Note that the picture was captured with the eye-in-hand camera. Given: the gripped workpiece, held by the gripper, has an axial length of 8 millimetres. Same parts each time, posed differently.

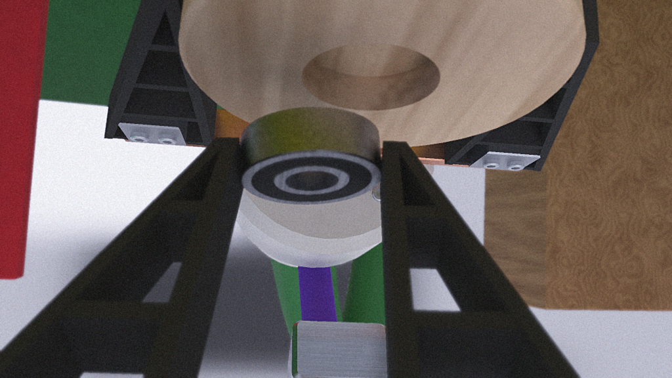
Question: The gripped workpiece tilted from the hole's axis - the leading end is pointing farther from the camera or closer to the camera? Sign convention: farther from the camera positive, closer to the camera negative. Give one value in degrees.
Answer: 3

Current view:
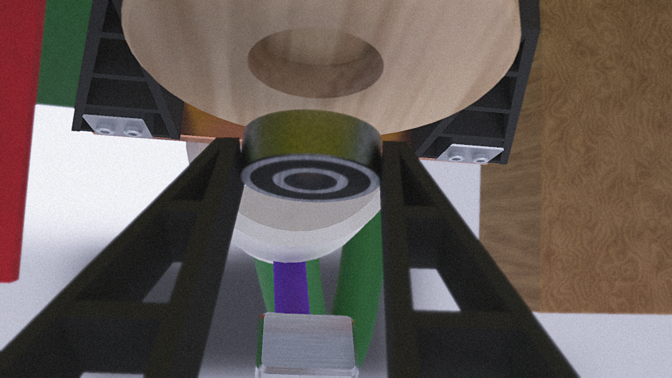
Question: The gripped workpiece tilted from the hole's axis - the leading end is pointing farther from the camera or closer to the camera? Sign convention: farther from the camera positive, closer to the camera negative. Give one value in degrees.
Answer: 0

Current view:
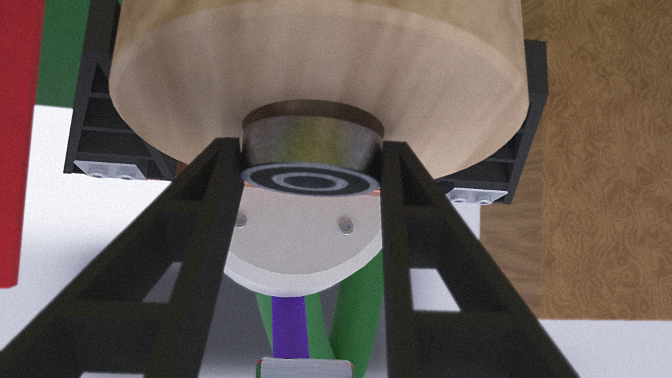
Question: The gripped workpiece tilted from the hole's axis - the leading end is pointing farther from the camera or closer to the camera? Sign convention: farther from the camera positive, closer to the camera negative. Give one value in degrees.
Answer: -6

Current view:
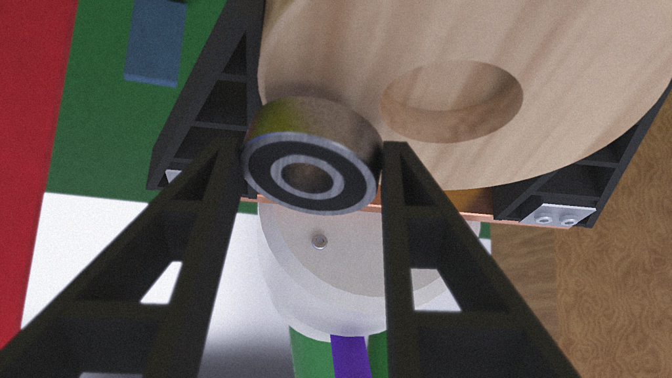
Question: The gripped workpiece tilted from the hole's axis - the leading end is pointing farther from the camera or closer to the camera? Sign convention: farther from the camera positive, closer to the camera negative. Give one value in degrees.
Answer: 6

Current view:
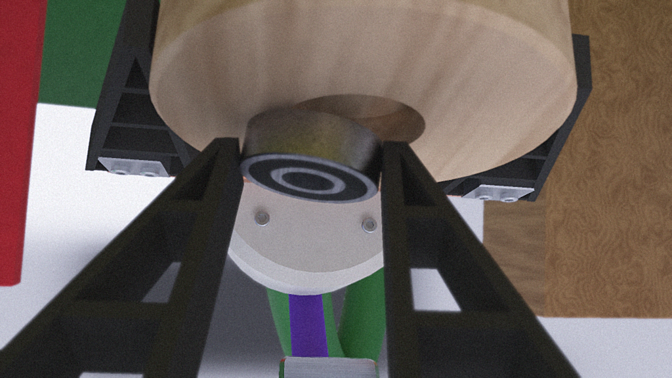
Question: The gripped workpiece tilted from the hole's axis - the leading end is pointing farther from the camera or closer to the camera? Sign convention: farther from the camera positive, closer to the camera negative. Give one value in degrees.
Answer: -1

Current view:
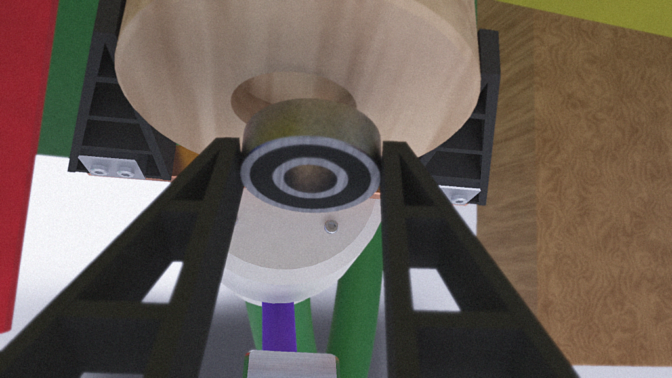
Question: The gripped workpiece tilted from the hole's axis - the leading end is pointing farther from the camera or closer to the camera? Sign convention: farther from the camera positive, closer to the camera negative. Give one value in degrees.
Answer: 8

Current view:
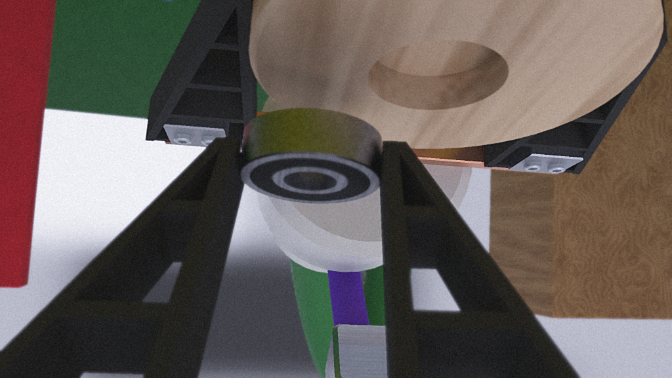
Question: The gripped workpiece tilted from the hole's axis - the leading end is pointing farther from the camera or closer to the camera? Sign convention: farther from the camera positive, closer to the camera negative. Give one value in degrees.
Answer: 1
